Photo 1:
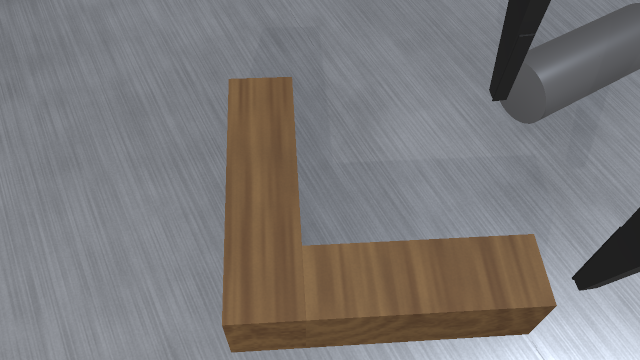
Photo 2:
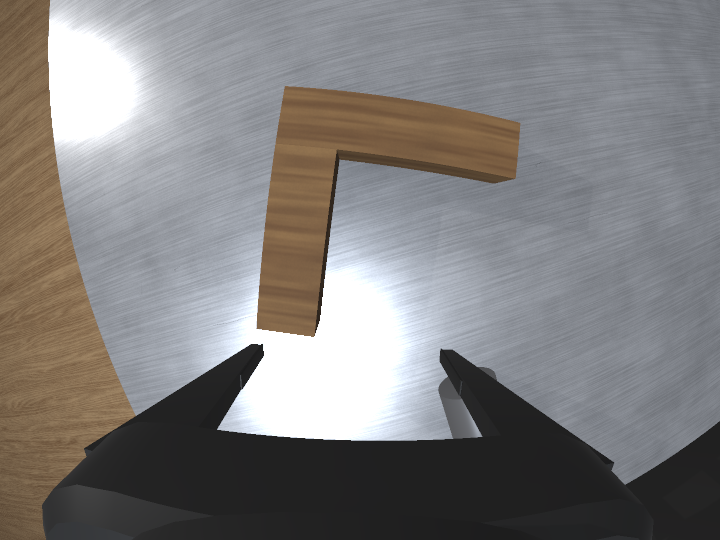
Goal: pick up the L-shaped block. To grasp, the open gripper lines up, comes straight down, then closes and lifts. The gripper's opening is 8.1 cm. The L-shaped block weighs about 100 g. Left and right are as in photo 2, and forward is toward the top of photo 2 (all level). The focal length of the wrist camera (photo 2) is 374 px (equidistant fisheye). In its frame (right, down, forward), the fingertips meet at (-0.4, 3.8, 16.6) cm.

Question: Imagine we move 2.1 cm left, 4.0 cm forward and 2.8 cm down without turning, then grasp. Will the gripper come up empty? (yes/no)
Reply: no

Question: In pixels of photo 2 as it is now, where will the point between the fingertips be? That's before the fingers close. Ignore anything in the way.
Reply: (310, 259)

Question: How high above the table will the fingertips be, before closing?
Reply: 1.1 cm

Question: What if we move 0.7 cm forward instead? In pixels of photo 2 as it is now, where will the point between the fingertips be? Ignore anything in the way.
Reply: (351, 339)

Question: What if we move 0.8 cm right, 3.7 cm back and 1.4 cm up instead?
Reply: (369, 439)

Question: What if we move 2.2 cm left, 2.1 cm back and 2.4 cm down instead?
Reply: (311, 373)

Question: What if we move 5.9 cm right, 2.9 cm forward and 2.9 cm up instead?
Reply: (505, 304)
